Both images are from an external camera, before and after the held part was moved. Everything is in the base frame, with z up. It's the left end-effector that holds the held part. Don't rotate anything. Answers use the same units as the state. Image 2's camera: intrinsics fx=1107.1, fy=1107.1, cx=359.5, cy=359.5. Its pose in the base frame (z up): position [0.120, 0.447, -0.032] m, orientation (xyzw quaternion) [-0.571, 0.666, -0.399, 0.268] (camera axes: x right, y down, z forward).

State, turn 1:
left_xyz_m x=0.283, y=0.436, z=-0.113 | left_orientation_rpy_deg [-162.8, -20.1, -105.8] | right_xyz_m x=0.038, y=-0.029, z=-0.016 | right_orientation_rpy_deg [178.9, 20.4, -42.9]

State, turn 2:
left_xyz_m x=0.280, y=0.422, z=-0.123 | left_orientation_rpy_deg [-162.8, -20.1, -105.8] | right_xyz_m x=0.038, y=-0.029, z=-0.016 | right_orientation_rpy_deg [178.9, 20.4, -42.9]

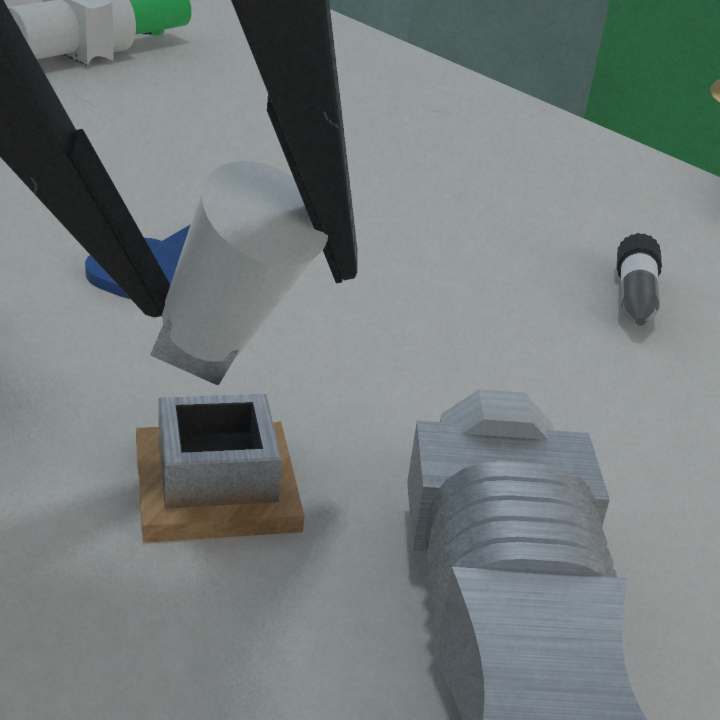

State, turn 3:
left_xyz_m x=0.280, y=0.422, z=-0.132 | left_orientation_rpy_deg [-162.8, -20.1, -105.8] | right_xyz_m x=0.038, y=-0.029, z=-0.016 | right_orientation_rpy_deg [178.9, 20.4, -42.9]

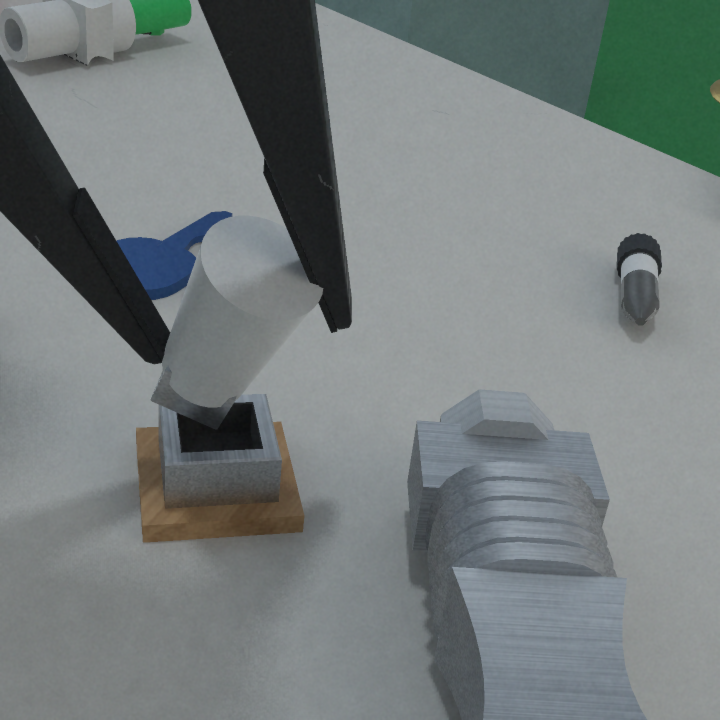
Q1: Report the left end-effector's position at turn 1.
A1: x=0.283, y=0.436, z=-0.113

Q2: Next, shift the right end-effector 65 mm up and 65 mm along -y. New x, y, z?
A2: x=0.038, y=-0.094, z=0.049
